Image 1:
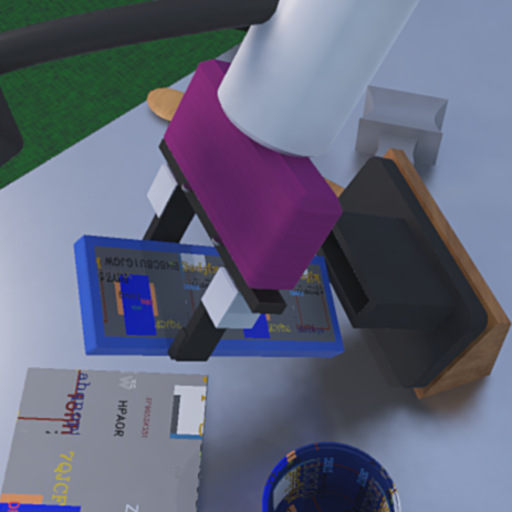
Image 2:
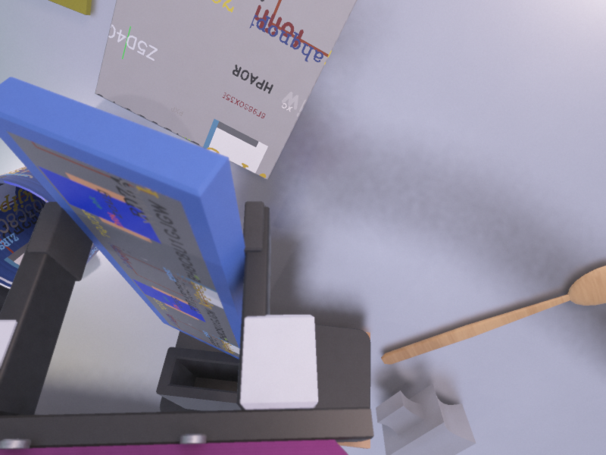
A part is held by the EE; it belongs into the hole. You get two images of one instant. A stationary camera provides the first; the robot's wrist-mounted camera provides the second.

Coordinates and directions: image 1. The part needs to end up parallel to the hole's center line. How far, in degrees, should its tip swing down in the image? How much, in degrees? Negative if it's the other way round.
-0.3
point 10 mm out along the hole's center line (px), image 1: (325, 265)
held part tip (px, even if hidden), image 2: (213, 335)

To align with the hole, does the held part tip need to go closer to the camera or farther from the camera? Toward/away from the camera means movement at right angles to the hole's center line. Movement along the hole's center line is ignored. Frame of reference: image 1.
closer

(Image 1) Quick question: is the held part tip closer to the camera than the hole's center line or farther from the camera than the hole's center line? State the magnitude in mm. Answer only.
6.5 mm farther

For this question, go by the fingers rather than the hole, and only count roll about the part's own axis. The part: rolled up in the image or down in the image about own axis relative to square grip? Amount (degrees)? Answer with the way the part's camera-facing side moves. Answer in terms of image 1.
25.2° down
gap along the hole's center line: 0.3 mm
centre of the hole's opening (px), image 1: (340, 267)
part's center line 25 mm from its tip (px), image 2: (203, 319)
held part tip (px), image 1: (329, 306)
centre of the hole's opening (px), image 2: (227, 376)
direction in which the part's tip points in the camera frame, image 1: [0.80, 0.10, 0.59]
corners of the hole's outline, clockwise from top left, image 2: (175, 358), (284, 370), (281, 396), (169, 383)
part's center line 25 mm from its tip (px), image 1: (290, 304)
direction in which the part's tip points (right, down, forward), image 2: [-0.04, 0.52, 0.85]

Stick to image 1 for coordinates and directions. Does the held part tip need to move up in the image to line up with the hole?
yes
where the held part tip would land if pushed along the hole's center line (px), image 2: (213, 335)
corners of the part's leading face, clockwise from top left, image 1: (314, 264), (324, 258), (344, 350), (333, 355)
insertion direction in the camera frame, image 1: [0.80, 0.09, 0.59]
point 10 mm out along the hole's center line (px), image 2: (224, 372)
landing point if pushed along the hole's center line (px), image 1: (329, 306)

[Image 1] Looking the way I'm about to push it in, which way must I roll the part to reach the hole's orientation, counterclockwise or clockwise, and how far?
Counterclockwise, 18.0°.

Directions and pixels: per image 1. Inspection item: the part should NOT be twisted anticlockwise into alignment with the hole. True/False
False
